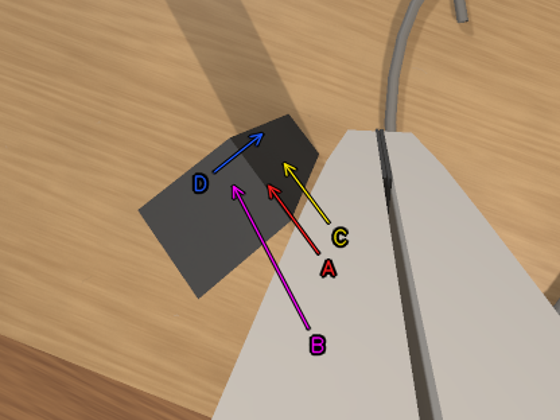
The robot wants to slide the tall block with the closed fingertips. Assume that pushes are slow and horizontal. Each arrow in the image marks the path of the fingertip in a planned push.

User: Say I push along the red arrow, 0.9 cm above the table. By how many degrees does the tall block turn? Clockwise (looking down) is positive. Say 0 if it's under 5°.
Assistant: 26
